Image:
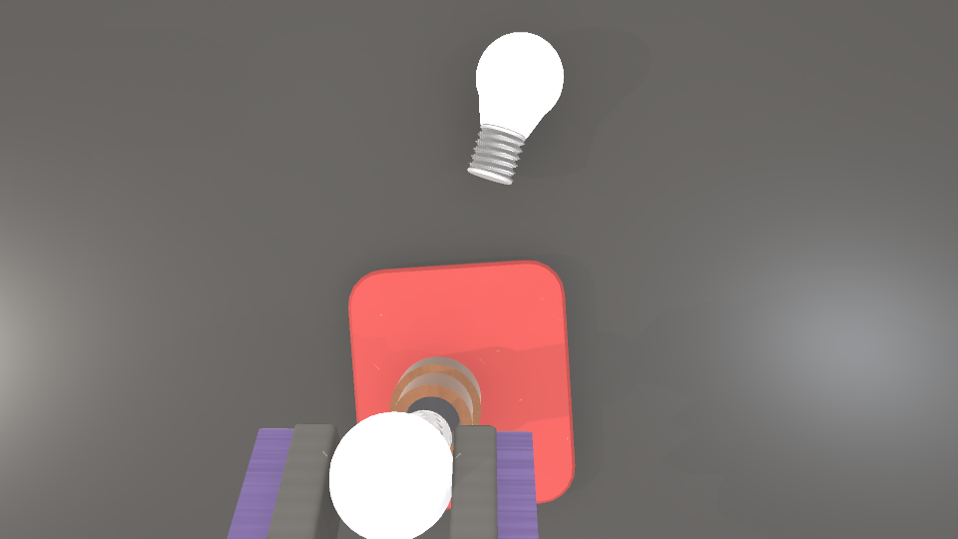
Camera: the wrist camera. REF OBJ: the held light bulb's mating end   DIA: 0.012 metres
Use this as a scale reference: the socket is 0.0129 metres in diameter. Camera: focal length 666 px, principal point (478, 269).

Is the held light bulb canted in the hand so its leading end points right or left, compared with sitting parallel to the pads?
right

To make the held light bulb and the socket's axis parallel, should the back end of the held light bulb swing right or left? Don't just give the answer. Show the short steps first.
Leading end at (425, 436)
30 mm back along its center line: (385, 484)
If it were straight, that would be at (410, 491)
The difference has a component of 26.2 px left
At about 6.05 px/mm, that's 26.2 / 6.05 = 4.3 mm
Its back end leans asin(4.3 / 30) = 8° that way, so its leading end points right
Final answer: right

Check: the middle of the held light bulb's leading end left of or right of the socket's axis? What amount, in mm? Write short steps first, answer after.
Leading end at (425, 436), socket at (431, 425)
Gap along the axis ≈ 8.1 mm
Pushed straight in, it lands at (428, 426)
Its miss has a component of 2.8 px left
Scale that way ≈ 4.5 px/mm
Offset = 2.8 / 4.5 = 0.6 mm
Final answer: left, 0.6 mm
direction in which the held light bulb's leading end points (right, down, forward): [0.14, -0.01, 0.99]
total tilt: 8 degrees
